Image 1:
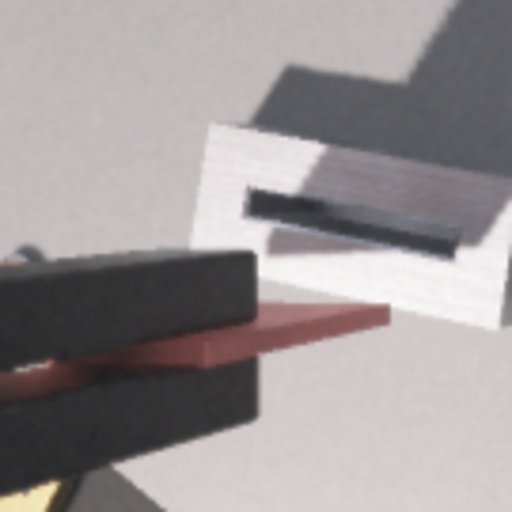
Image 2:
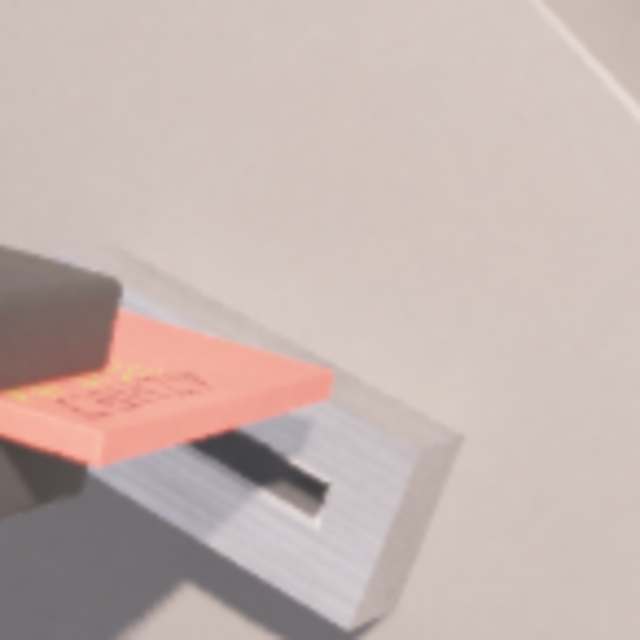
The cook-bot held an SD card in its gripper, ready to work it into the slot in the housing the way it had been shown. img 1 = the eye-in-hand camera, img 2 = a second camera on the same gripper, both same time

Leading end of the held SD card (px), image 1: (288, 312)
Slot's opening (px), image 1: (348, 222)
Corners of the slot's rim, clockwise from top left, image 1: (249, 187), (456, 229), (452, 258), (245, 216)
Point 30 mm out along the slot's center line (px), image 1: (193, 240)
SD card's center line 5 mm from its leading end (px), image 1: (261, 317)
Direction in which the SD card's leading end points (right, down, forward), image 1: [0.35, 0.07, 0.93]
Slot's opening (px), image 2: (198, 432)
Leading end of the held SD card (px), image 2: (197, 345)
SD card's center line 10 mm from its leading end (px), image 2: (128, 360)
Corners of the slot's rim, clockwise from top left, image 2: (89, 347), (327, 485), (313, 521), (75, 381)
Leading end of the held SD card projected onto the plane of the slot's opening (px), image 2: (250, 337)
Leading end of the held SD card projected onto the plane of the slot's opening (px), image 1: (324, 304)
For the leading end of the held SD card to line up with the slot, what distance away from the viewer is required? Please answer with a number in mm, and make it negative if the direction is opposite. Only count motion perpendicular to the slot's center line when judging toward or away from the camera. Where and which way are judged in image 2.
6.4
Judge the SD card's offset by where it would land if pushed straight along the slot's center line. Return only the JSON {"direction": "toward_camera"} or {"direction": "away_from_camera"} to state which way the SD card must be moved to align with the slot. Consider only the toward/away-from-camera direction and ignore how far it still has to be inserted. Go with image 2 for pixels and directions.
{"direction": "away_from_camera"}
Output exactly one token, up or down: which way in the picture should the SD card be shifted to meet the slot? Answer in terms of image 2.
down
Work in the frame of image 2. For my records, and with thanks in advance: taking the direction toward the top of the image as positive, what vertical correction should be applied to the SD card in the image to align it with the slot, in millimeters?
-6.7 mm
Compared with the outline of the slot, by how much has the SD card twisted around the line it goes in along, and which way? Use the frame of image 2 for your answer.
Anticlockwise, 11°.
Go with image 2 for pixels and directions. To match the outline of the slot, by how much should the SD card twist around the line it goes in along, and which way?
Clockwise, 11°.
